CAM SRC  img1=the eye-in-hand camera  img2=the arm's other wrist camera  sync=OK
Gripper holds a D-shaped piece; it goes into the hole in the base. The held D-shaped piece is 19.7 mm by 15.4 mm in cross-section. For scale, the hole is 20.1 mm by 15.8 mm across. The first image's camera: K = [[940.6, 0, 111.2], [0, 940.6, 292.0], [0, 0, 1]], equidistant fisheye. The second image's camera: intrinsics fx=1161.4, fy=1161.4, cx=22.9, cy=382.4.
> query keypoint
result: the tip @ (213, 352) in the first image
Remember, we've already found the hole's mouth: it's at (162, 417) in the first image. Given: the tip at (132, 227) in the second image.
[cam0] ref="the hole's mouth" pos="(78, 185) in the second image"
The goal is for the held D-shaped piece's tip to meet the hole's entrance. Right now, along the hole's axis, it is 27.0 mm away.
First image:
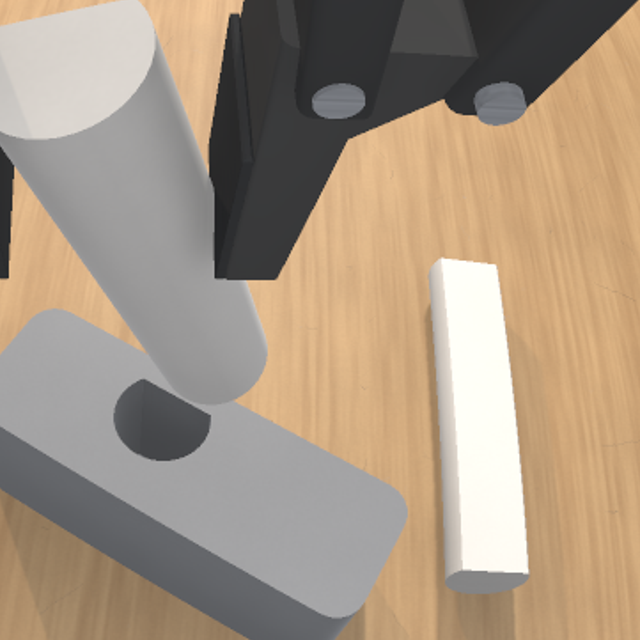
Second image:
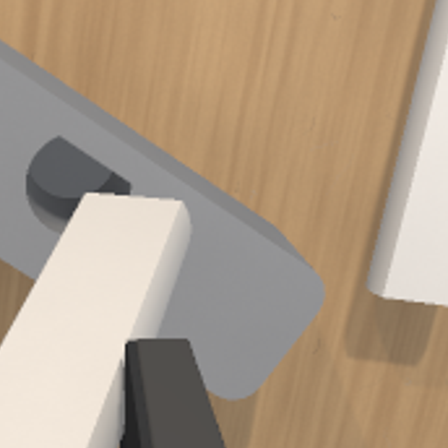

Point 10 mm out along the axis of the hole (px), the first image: (164, 392)
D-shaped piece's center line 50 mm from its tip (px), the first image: (149, 228)
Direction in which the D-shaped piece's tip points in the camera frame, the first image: [0.27, 0.39, 0.88]
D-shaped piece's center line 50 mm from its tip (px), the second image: (60, 387)
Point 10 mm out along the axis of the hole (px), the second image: (80, 196)
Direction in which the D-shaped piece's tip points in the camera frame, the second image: [0.27, -0.54, 0.80]
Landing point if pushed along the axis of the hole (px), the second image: (120, 193)
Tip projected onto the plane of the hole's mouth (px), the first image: (201, 424)
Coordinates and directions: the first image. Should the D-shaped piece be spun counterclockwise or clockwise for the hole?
Clockwise
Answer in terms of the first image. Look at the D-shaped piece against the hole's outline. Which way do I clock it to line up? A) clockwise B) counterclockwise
A
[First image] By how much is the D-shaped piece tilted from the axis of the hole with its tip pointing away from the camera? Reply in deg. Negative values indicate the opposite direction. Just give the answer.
15
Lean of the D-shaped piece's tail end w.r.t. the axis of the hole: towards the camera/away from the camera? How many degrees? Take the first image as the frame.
Towards, 15°
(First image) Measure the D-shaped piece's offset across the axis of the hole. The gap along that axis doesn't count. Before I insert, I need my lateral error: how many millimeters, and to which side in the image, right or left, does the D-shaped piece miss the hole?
8.1 mm, right
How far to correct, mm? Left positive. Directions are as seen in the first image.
8.1 mm
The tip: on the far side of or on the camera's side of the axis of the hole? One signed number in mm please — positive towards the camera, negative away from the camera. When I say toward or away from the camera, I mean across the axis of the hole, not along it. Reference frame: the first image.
0.4
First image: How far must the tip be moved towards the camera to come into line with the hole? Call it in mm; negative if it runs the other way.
-0.4
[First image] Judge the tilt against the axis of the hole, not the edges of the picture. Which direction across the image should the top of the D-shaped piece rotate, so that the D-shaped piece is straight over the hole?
Right
